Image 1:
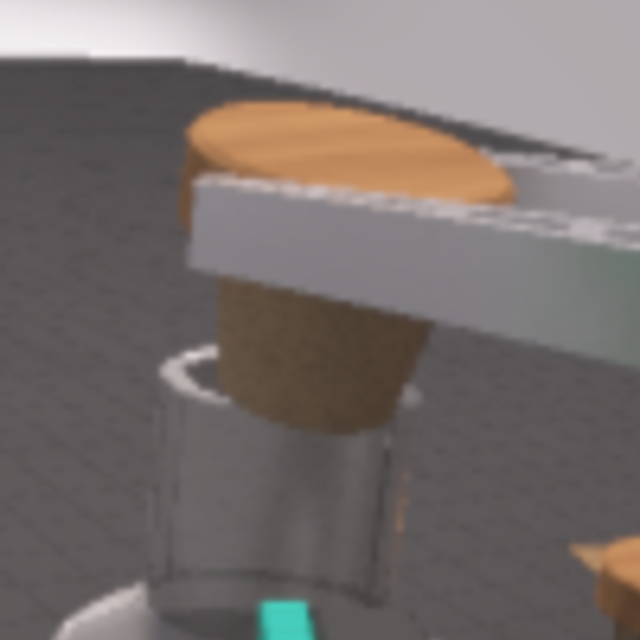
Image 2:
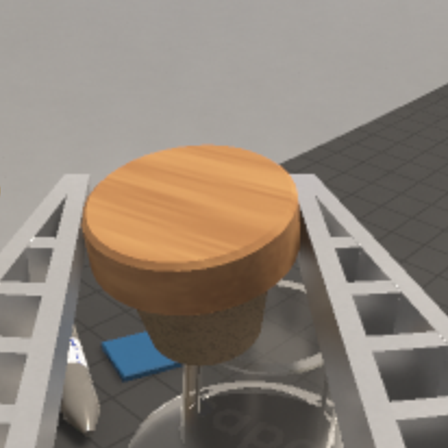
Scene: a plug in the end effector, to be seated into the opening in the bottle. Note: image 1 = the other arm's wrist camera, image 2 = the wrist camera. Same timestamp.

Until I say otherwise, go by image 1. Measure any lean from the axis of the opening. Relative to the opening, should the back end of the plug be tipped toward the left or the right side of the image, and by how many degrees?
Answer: Toward the left side, 5 degrees
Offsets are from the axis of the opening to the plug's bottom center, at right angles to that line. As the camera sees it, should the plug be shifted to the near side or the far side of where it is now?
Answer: the far side
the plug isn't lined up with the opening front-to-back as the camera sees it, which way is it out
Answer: forward, toward the camera
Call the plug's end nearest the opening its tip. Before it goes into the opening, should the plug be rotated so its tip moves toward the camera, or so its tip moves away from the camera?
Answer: It should be rotated so its tip moves toward the camera.
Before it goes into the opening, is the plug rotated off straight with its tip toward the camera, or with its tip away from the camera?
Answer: It's rotated with its tip away from the camera.
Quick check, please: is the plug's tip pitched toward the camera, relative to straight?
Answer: No
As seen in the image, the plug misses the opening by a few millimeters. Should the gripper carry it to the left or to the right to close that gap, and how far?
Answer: To the left, 2.3 mm
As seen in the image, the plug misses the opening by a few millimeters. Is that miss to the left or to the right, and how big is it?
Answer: To the right, 2.3 mm
